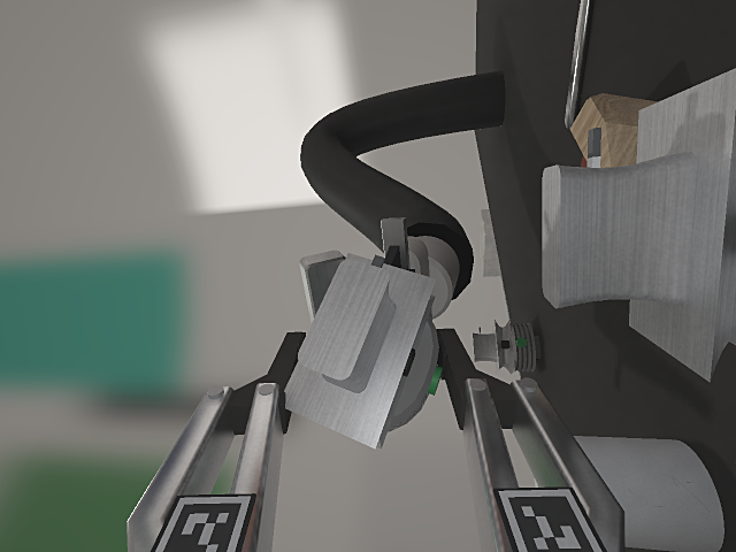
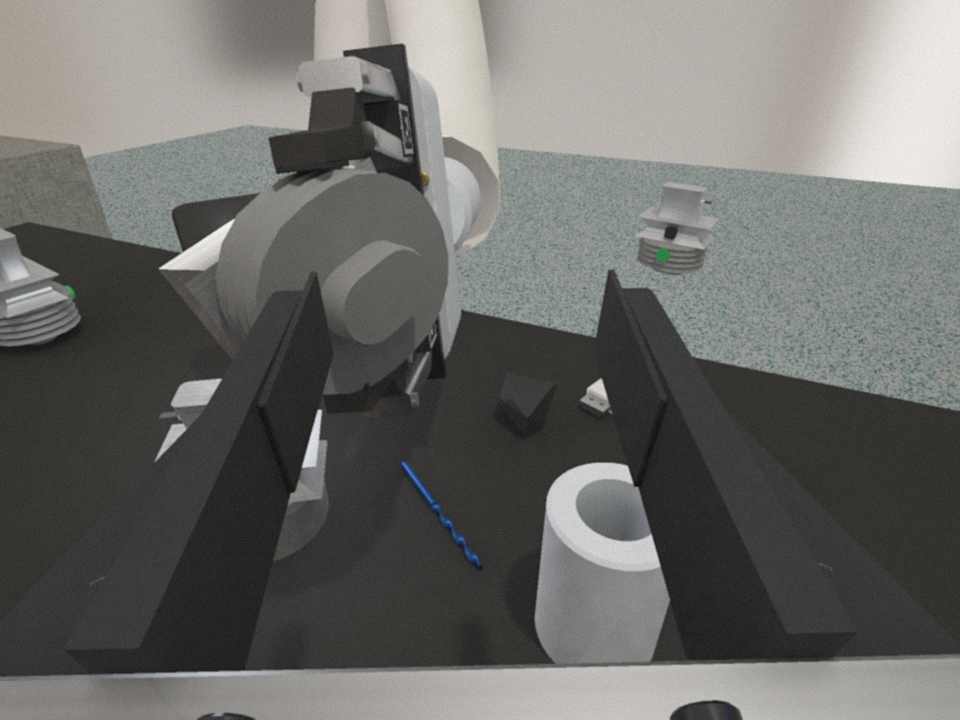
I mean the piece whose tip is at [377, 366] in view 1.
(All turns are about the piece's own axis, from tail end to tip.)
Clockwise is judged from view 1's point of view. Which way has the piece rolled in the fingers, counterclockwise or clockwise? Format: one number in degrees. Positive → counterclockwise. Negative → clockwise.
-23
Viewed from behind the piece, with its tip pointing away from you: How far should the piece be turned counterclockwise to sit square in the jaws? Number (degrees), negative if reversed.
23
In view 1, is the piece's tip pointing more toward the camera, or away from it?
away
